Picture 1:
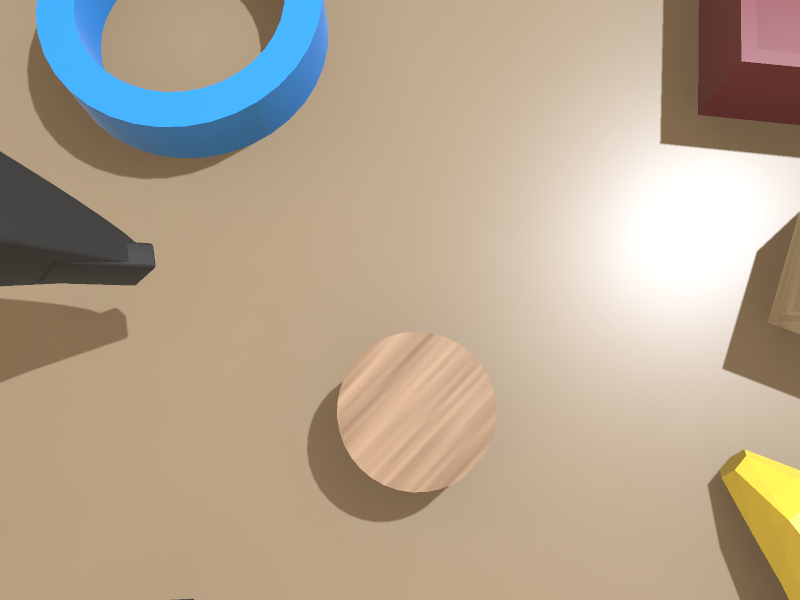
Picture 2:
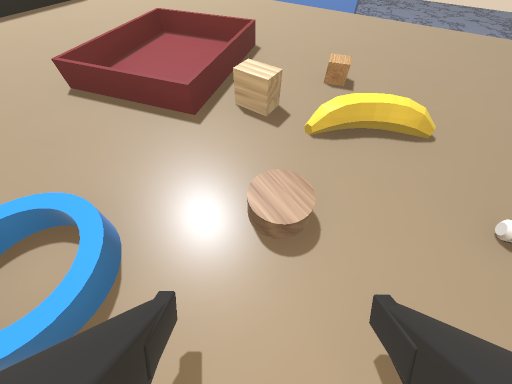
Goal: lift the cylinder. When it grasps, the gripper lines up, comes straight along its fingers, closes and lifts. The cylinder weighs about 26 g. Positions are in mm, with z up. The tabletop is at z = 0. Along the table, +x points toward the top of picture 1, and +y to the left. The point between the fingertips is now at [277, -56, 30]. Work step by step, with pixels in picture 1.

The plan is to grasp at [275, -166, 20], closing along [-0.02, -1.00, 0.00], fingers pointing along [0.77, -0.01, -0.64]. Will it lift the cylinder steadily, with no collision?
Open fingertips: [371, 435] and [679, 441]
Their height above the table: 20 mm
Way in: a finger hits the cylinder at [368, 474].
Answer: No.
